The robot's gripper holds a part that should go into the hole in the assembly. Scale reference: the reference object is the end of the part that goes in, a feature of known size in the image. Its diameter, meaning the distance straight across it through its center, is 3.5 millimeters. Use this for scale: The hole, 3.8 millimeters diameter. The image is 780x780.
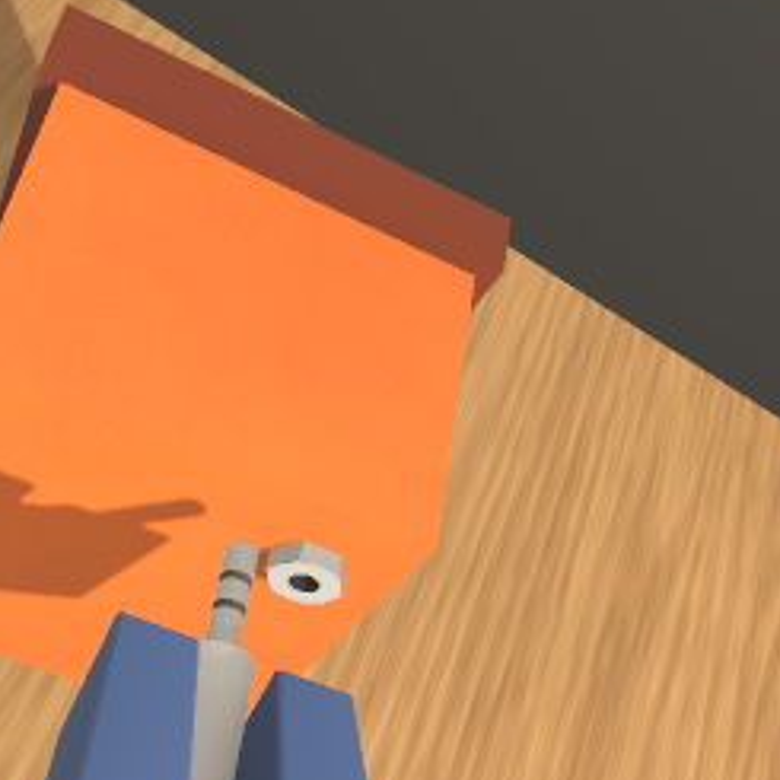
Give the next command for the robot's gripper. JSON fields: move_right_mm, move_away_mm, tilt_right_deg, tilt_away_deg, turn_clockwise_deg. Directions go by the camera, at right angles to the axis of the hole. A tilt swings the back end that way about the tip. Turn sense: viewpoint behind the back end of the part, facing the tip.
{"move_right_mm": 7.5, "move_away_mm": 10.9, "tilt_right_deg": -1, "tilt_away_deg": 0, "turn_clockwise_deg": 0}
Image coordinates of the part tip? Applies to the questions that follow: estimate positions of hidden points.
(243, 546)
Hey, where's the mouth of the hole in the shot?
(304, 583)
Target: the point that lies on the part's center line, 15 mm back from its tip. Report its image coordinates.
(216, 668)
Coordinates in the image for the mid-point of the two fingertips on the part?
(205, 716)
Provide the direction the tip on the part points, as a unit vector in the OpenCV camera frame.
[0.17, -0.84, 0.51]
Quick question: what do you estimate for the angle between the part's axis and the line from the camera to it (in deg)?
57
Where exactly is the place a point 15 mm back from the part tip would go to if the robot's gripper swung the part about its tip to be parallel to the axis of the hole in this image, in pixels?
(214, 668)
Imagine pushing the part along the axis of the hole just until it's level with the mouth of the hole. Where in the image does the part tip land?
(250, 517)
